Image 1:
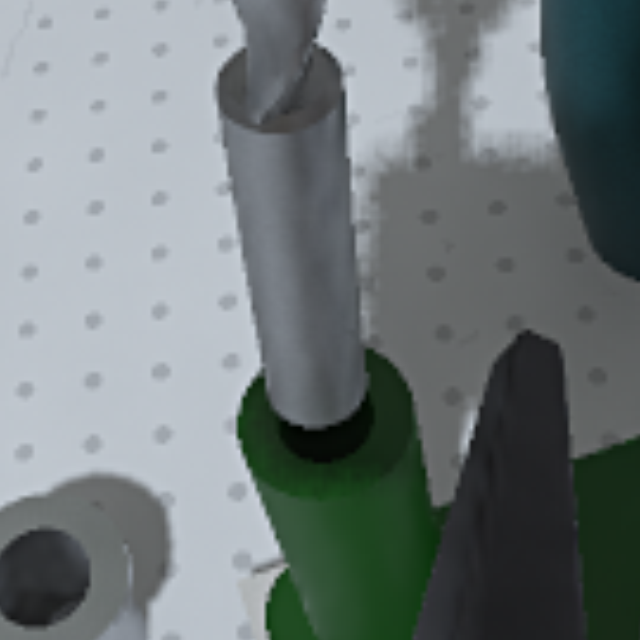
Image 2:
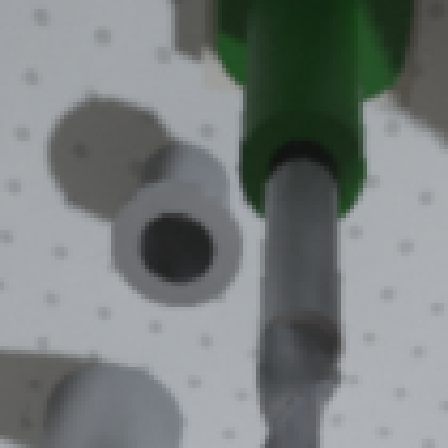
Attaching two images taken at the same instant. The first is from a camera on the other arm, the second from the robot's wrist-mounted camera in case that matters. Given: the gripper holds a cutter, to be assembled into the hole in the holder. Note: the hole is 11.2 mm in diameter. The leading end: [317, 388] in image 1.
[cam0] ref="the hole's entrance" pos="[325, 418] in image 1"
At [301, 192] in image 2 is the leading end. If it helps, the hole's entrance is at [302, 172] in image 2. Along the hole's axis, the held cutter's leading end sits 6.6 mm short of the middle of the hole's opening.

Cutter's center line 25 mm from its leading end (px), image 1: [299, 251]
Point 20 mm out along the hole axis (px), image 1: [298, 322]
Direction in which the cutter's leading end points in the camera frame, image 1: [-0.09, 0.55, 0.83]
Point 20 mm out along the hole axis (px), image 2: [301, 236]
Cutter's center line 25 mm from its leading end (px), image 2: [301, 265]
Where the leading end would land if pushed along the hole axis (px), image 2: [301, 172]
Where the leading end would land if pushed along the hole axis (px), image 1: [325, 417]
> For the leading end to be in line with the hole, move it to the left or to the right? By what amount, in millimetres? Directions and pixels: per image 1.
0.0 mm
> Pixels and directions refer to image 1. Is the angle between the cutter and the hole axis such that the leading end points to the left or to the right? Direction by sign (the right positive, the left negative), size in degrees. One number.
-4
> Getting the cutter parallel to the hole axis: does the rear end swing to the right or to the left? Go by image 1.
Left
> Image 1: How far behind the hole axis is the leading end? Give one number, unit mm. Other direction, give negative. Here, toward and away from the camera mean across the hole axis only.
0.1
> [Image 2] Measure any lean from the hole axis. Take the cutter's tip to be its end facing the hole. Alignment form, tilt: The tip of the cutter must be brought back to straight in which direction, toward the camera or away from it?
The tip must be brought back 4° toward the camera.
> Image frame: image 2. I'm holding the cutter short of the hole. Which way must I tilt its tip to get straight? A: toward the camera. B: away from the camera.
A
